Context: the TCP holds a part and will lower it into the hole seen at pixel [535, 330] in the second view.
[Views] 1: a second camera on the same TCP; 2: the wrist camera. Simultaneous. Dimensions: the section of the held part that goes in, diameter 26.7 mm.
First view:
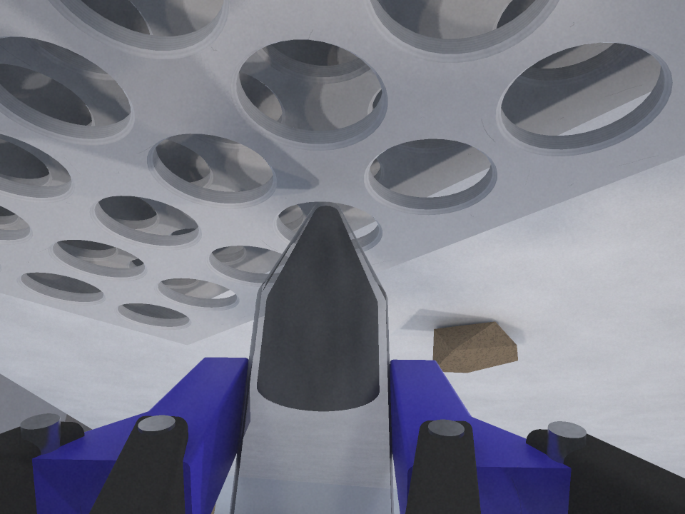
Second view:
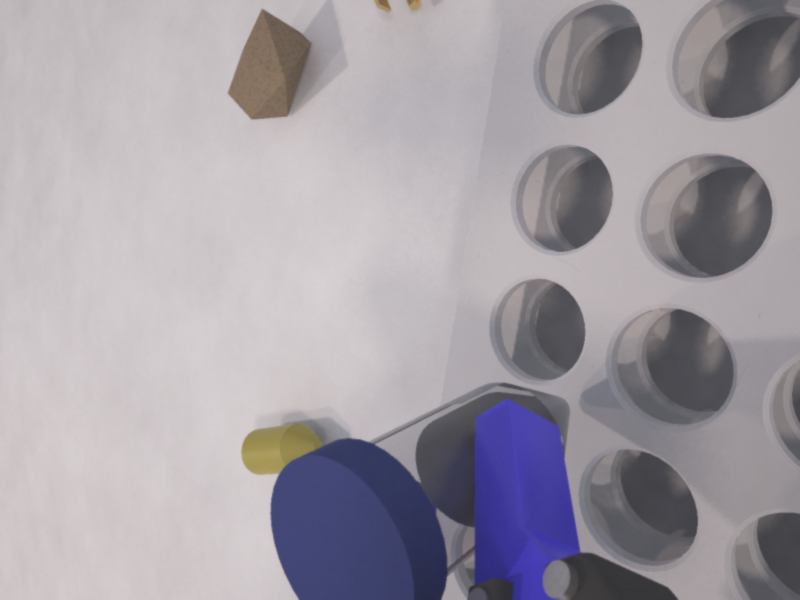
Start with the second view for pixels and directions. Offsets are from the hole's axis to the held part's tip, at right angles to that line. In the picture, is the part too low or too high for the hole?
It's too low in the picture.
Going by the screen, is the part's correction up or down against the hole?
The correction is up on the screen.
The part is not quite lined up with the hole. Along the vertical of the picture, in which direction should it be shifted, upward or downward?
Upward
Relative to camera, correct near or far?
Far
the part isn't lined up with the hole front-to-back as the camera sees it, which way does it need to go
back, away from the camera
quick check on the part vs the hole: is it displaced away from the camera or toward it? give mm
toward the camera, 4.8 mm
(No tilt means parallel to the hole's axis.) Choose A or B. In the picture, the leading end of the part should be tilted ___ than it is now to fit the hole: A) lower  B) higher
A
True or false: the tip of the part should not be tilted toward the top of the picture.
True
